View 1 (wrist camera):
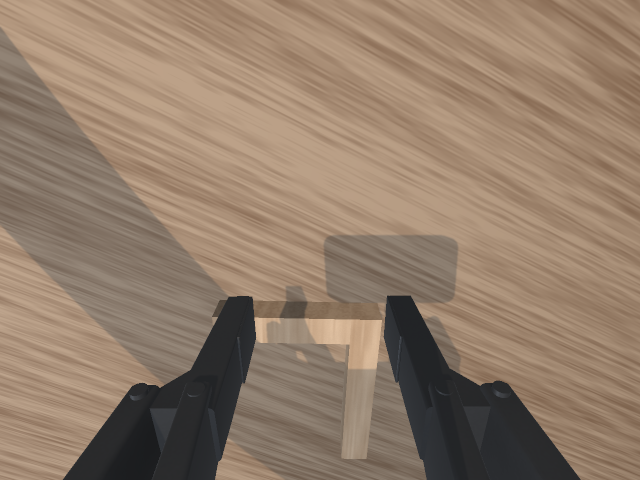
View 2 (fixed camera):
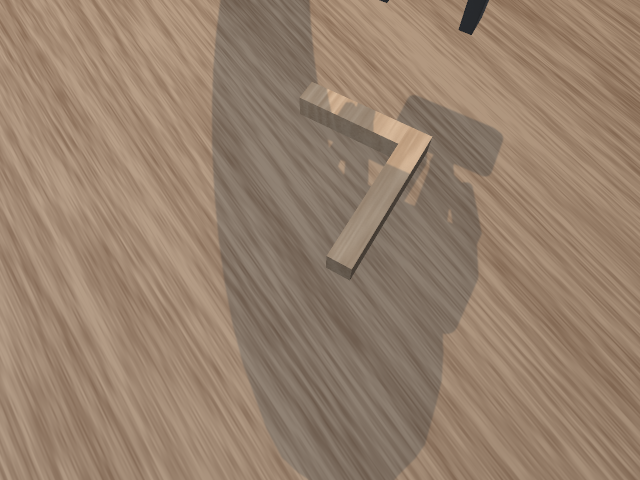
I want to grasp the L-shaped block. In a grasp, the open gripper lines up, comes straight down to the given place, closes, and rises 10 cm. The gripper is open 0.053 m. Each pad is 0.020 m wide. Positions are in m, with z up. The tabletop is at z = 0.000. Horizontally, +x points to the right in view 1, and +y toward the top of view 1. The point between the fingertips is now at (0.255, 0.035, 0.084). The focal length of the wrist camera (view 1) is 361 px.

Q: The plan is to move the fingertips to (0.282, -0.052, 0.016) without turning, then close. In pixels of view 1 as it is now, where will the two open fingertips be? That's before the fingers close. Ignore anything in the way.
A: (320, 366) and (398, 365)

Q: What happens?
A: It's held firmly, and lifts cleanly.

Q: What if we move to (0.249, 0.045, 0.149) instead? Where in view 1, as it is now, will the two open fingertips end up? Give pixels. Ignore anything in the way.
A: (181, 445) and (413, 443)

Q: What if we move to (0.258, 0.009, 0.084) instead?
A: (266, 367) and (388, 366)

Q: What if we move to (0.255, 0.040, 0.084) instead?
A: (253, 305) and (386, 304)
